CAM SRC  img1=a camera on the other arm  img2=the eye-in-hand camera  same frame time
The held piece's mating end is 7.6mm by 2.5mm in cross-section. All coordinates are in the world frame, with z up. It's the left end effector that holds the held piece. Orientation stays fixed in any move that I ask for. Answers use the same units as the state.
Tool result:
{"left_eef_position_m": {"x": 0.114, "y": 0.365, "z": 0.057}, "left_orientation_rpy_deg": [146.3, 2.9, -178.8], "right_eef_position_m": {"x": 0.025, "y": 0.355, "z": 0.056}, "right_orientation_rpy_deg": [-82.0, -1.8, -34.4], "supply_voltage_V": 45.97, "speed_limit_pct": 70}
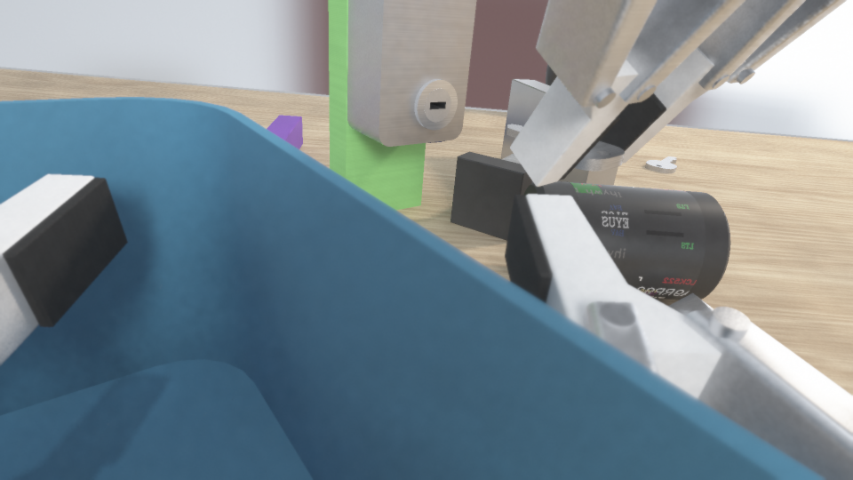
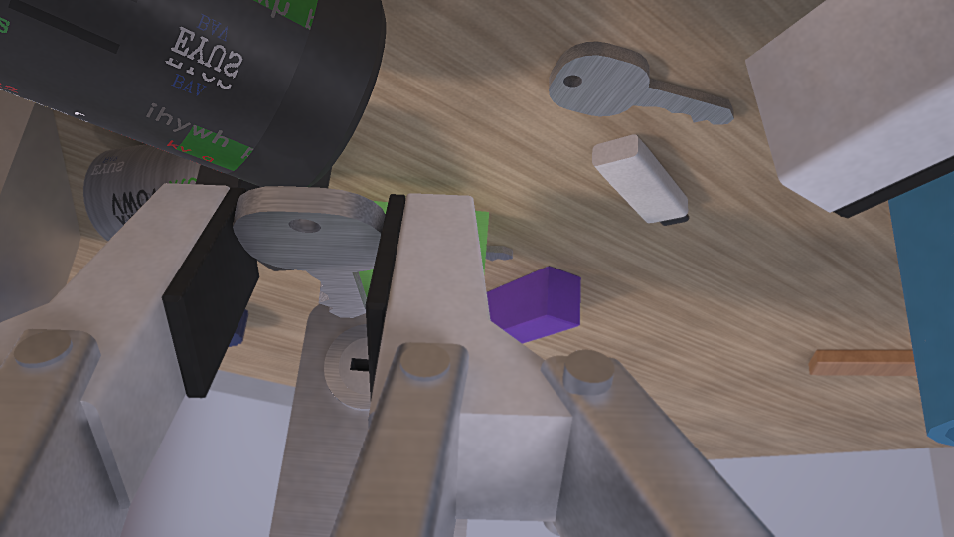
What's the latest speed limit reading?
70%

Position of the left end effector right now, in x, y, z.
{"x": 0.114, "y": 0.365, "z": 0.057}
